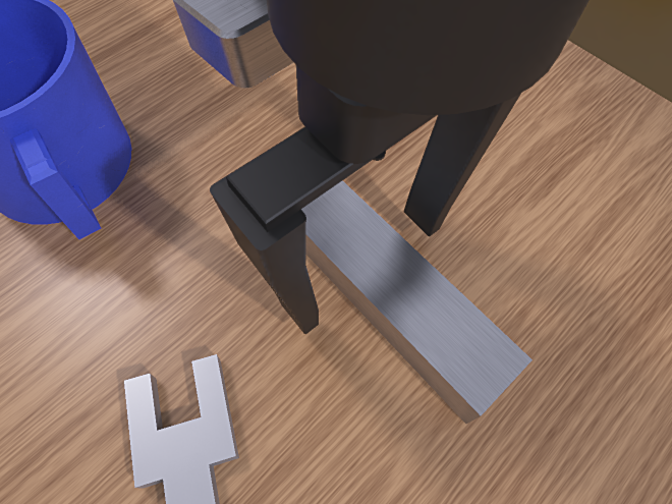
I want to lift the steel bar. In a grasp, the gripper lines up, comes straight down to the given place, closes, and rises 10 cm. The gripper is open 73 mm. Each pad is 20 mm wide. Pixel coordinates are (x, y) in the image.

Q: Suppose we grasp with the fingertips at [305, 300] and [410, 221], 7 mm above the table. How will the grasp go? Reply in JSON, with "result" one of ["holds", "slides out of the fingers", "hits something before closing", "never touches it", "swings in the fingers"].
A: {"result": "holds"}
